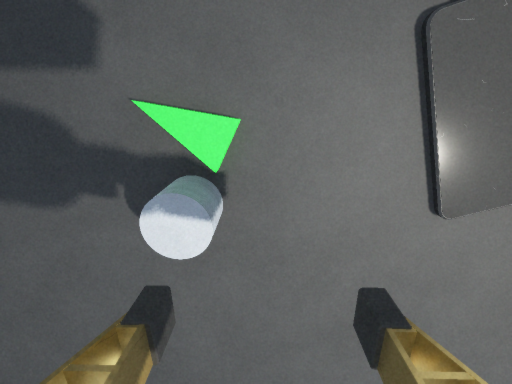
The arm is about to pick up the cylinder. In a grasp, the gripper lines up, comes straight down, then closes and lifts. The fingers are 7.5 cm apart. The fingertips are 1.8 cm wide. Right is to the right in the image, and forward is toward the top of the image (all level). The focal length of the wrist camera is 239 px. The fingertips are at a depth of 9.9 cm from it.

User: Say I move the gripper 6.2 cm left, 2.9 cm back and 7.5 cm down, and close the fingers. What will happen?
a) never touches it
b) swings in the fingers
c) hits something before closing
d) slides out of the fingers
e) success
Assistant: d

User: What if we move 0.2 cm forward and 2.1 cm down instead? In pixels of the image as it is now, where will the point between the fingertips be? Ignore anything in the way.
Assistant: [263, 268]
